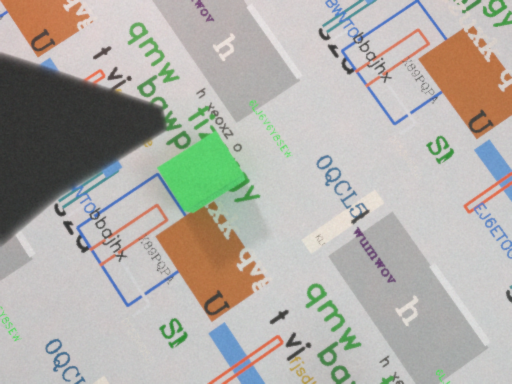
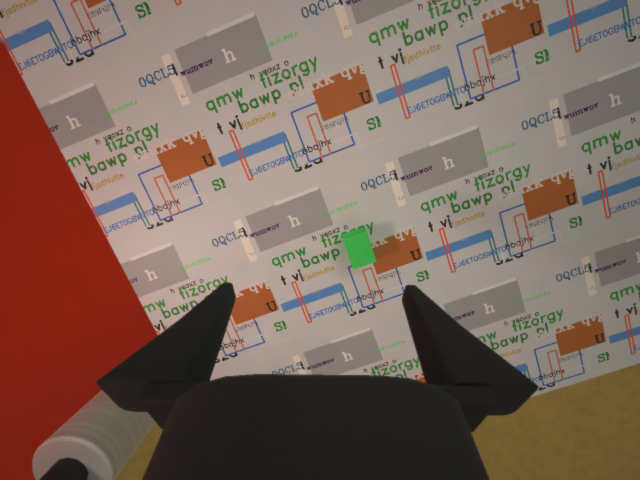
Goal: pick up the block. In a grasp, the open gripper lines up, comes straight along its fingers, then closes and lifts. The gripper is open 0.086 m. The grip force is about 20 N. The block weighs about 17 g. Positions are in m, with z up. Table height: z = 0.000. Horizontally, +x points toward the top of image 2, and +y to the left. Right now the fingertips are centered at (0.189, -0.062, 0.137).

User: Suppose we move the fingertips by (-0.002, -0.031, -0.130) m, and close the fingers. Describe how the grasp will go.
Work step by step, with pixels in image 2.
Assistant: Open fingertips: (307, 244) and (394, 245)
Their height above the table: 0.008 m
Way in: clear.
The fingers overlap it by 0.024 m from their tips.
Width at the pads: 0.026 m
Once gripped, the pads press on it head-on.
Weight: about 17 g
Center of mass: (357, 247)
The pads can hold that.
Answer: It's held firmly, and lifts cleanly.

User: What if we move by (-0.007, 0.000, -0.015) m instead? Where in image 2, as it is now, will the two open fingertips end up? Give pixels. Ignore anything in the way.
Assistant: (243, 291) and (394, 293)

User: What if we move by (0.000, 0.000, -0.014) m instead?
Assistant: (242, 281) and (395, 283)
